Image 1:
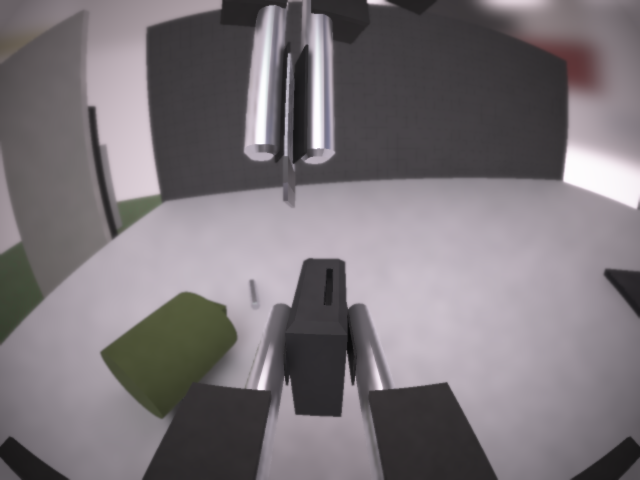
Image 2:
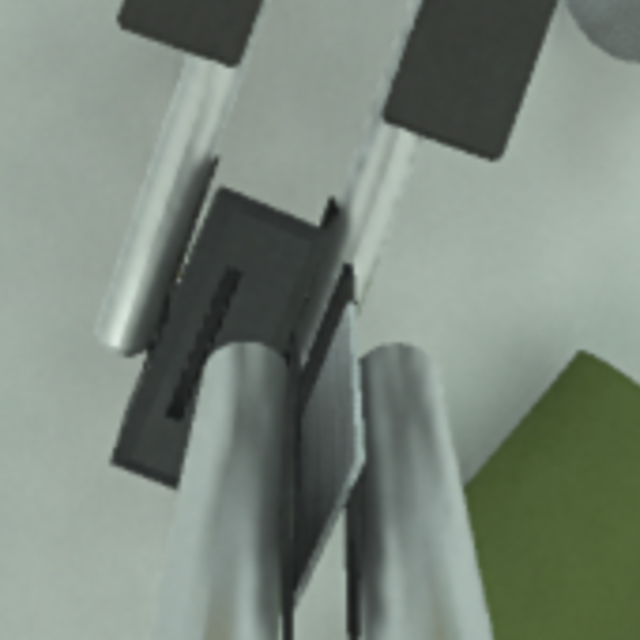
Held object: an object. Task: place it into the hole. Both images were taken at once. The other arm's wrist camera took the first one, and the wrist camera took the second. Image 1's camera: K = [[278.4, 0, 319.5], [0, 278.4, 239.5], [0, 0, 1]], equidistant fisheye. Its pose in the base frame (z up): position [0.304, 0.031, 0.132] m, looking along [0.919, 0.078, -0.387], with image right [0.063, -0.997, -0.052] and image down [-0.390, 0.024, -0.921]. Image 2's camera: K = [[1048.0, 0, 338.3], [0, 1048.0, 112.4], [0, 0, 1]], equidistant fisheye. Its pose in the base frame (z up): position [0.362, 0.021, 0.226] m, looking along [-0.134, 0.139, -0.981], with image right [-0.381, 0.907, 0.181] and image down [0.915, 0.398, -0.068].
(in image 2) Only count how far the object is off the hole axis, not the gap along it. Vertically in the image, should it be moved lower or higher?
Lower
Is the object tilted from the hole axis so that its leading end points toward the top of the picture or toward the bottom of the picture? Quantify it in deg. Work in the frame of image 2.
up, 19°
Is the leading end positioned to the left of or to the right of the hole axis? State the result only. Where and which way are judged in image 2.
right
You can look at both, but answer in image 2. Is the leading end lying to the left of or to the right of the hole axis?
right
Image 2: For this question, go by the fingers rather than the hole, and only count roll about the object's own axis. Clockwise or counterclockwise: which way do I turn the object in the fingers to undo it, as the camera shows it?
counterclockwise
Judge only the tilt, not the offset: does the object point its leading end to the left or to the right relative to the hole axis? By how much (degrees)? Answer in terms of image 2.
right, 7°
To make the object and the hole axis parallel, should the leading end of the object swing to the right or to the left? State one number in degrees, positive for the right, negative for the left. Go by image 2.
-7
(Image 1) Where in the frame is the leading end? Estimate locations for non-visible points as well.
(289, 205)
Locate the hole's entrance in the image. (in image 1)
(328, 284)
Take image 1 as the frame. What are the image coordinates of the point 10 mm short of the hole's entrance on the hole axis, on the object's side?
(329, 256)
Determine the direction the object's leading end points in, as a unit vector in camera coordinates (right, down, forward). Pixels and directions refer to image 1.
[0.00, 1.00, 0.04]
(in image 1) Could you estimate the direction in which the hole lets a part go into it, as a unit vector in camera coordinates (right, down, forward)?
[0.01, 0.92, 0.38]
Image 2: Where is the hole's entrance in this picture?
(202, 345)
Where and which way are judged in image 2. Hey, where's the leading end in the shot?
(316, 347)
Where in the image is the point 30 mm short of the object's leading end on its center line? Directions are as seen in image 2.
(314, 507)
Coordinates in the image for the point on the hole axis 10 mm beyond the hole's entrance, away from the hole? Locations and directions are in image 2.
(203, 357)
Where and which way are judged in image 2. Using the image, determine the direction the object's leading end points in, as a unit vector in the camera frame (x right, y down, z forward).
[-0.01, -0.25, 0.97]
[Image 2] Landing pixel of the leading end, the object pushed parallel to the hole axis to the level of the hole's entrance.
(292, 317)
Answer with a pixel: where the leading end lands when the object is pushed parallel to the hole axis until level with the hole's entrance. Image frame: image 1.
(295, 297)
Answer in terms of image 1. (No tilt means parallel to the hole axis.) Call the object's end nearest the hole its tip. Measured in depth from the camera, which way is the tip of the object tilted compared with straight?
Toward the camera
